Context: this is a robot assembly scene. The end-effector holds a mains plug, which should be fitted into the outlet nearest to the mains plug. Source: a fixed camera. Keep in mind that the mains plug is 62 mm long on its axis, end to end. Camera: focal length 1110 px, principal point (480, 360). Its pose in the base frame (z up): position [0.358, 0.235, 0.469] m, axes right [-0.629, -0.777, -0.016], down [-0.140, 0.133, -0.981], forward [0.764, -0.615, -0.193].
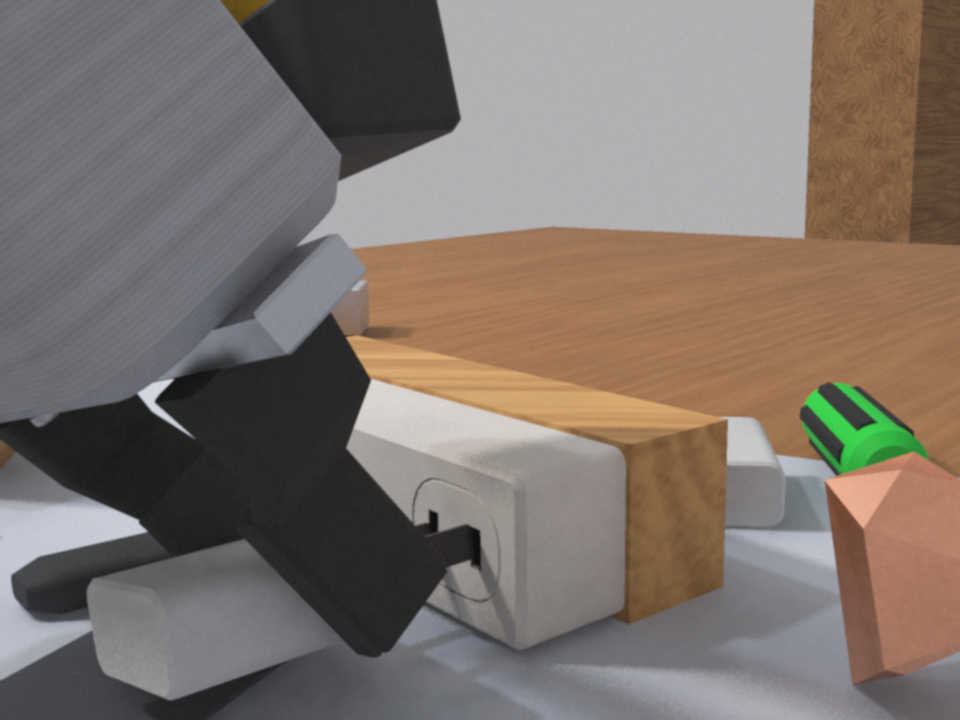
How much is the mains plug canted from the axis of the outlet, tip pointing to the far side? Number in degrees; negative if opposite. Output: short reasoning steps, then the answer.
If it were straight, the mains plug would be seen about 56° from end-on
It's seen about 56° from end-on
Its back end leans 56 - 56 = 0°
Final answer: 0
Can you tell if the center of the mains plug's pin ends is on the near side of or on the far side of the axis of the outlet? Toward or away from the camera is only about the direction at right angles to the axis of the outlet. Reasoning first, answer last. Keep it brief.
Tip at (451, 539), outlet at (454, 539)
Gap along the axis ≈ 0.2 mm
Pushed straight in, it lands at (451, 539)
Its miss has a component of 2.3 px to the far side
Scale that way ≈ 3.06 px/mm
Offset = 2.3 / 3.06 = 0.8 mm
Final answer: far side
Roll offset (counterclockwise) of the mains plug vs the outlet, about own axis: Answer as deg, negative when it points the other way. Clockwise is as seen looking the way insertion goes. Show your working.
Across its tip, its midline runs from (448, 522) to (453, 556)
Matched to the outlet, that would run from (450, 523) to (451, 555)
So it's rolled about 14° counterclockwise
Final answer: 14
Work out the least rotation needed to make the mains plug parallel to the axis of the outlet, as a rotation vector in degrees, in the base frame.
[0, 0, 0]
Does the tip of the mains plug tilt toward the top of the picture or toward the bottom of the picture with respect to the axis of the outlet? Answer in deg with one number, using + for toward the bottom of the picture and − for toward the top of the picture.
0
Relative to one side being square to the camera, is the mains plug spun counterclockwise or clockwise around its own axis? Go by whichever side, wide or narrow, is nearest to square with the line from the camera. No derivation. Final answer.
clockwise
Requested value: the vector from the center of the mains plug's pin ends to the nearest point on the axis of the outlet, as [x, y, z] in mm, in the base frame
[-0.8, 0.0, 0.2]
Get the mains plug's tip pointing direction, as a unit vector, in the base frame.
[0.00, -1.00, 0.01]
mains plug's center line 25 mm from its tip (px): (336, 574)
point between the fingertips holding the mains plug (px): (341, 598)
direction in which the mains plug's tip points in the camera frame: [0.78, -0.14, 0.61]
